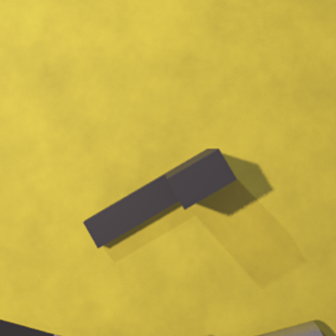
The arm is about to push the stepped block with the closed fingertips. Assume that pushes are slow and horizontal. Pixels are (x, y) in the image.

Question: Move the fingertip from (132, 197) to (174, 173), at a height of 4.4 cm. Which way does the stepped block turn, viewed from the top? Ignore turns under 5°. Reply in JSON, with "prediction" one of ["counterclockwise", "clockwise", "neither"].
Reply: {"prediction": "clockwise"}
